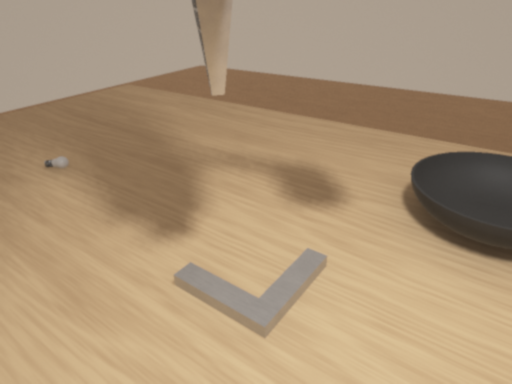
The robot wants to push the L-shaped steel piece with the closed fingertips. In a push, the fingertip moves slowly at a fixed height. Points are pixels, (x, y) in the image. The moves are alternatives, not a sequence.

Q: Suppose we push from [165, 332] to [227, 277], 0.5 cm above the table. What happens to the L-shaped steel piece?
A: It slides, and turns clockwise by about 25° (seen from above).

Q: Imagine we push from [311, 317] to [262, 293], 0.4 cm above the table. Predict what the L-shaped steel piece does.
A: It slides along with almost no turn.

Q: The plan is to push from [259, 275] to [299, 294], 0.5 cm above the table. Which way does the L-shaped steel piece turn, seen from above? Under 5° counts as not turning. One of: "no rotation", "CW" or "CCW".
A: CW

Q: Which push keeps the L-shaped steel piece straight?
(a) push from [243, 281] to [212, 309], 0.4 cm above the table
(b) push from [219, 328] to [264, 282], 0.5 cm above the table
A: (b)

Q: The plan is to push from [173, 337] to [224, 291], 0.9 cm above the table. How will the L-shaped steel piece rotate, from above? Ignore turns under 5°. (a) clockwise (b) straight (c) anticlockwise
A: a

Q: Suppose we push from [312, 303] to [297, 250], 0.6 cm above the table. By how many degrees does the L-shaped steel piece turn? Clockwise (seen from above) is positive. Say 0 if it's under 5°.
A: -24

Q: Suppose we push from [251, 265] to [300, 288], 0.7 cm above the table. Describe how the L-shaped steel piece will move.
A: It slides, and turns clockwise by about 20° (seen from above).

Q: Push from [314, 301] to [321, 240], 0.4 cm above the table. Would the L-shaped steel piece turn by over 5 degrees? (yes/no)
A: yes

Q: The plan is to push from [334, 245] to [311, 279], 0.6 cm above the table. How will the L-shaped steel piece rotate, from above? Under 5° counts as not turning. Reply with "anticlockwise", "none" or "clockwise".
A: clockwise

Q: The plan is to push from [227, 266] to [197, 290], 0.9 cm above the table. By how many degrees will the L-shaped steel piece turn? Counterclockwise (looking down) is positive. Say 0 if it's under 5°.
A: 20

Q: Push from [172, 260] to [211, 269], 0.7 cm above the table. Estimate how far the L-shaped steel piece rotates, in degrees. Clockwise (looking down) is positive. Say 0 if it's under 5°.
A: 0

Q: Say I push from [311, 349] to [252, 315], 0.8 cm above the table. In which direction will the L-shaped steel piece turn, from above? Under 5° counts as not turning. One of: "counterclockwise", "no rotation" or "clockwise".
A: clockwise

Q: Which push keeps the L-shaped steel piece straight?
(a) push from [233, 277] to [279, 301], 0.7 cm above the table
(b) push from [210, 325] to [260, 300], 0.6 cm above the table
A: (a)

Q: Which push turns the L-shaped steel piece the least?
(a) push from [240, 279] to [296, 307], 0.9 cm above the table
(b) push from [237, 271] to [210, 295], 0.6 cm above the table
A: (a)
